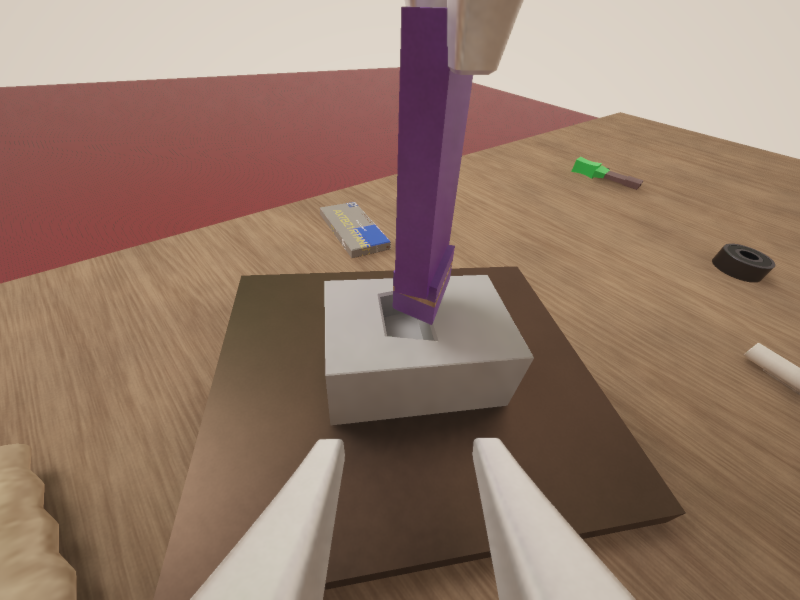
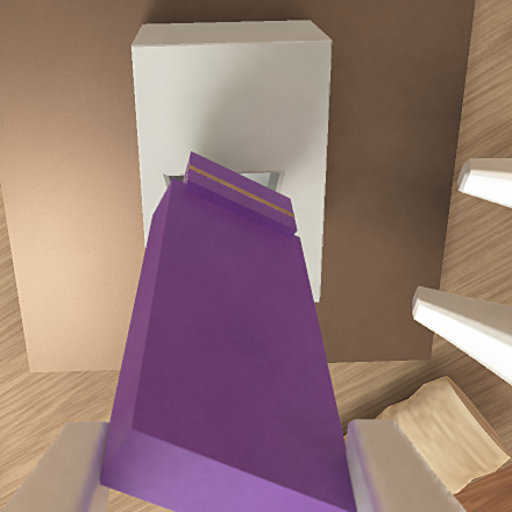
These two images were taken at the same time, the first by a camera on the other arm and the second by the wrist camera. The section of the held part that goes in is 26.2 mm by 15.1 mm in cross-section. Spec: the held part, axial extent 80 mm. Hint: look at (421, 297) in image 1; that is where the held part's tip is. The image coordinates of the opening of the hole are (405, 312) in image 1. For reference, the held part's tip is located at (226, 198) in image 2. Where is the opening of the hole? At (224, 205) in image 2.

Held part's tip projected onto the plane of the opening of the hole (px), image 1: (418, 311)
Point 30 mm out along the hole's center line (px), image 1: (414, 244)
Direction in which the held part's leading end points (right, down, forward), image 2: [0.01, -0.41, 0.91]
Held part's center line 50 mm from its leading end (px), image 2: (228, 338)
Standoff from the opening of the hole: 7 mm
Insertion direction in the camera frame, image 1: [-0.09, 0.74, 0.67]
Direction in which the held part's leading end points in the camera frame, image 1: [-0.03, 0.76, 0.65]
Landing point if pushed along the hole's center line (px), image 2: (225, 186)
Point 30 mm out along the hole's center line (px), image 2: (230, 267)
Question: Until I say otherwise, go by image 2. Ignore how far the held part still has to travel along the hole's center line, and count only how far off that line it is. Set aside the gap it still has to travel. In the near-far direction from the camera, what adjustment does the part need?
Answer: Move it farther from the camera.
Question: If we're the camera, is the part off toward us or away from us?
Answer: toward us
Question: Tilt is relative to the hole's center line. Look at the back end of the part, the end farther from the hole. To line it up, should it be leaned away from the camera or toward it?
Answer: Toward it
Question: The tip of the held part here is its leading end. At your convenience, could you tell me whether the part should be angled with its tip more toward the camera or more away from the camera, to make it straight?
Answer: Away
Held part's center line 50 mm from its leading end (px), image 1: (434, 154)
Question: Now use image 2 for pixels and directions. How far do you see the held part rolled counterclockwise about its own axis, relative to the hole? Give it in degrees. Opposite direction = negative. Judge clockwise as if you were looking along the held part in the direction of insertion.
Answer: -29
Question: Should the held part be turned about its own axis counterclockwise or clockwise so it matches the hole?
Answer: Counterclockwise
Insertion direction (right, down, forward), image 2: [-0.02, -0.36, 0.93]
